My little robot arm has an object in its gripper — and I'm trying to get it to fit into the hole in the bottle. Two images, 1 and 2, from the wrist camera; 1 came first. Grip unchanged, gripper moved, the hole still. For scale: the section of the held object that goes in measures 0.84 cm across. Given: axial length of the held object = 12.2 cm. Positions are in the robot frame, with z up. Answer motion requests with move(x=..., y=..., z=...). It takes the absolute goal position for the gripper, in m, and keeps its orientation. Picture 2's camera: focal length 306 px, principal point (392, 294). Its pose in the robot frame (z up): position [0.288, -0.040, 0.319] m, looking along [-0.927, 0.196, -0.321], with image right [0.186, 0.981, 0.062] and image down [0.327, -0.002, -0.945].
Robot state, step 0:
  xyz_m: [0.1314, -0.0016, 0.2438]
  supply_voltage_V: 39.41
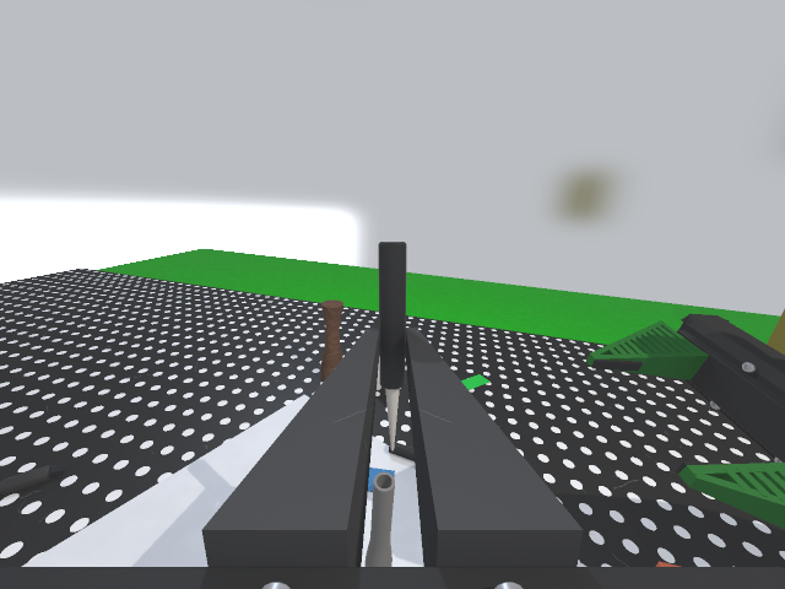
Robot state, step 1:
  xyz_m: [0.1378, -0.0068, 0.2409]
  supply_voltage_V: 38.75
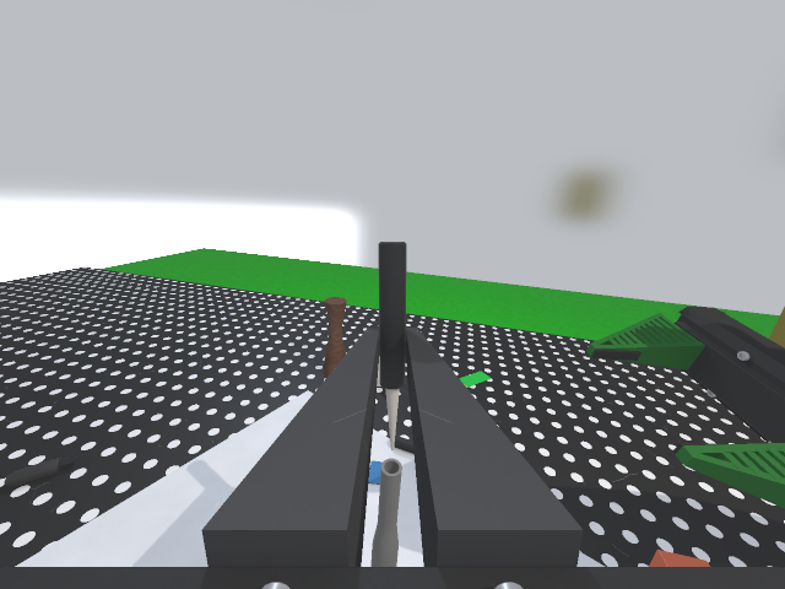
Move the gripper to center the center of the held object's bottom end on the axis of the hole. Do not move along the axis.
move(x=0.1421, y=-0.0076, z=0.2409)
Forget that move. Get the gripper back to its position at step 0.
move(x=0.1314, y=-0.0016, z=0.2438)
